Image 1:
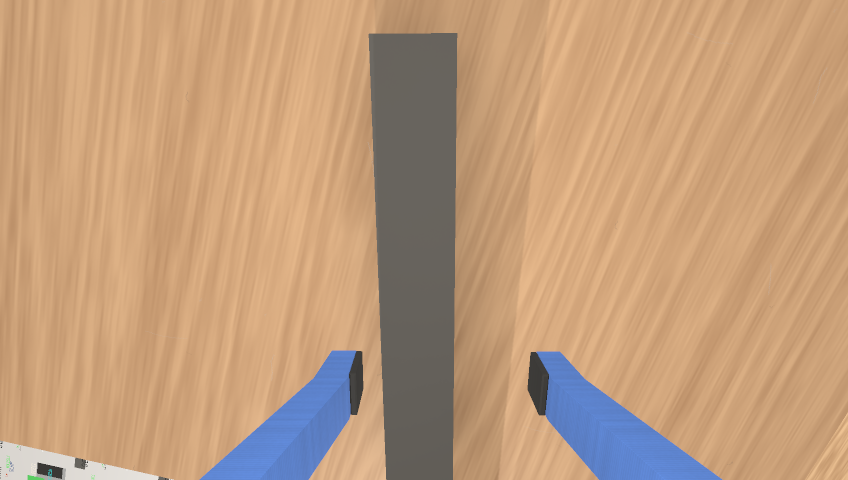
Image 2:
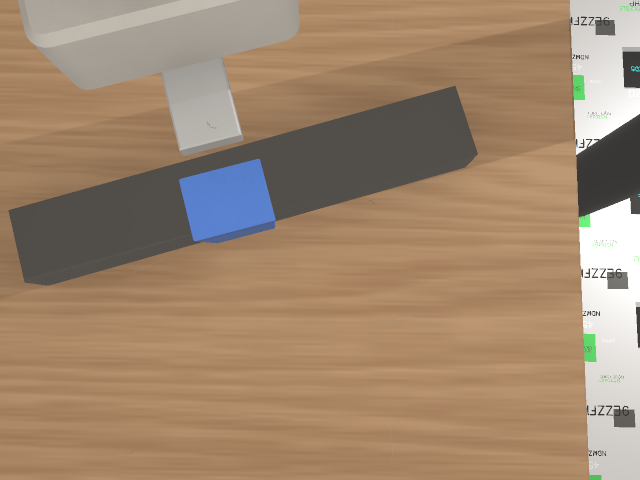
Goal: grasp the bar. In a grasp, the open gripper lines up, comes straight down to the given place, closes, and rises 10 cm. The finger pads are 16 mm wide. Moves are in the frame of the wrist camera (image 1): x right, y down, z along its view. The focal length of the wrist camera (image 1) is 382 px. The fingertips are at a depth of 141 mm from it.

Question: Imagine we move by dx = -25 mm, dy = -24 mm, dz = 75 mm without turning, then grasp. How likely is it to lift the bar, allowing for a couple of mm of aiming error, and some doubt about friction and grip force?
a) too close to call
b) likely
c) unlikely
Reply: c

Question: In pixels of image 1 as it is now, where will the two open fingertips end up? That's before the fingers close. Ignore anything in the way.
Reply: (339, 282) and (447, 283)

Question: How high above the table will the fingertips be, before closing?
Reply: 14 mm

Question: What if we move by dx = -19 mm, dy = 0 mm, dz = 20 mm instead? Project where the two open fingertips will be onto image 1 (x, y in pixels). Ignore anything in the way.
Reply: (325, 353) and (470, 354)

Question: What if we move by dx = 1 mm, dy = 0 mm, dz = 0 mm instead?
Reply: (366, 369) and (531, 370)

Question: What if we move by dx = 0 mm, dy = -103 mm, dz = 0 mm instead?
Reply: (363, 89) and (528, 91)
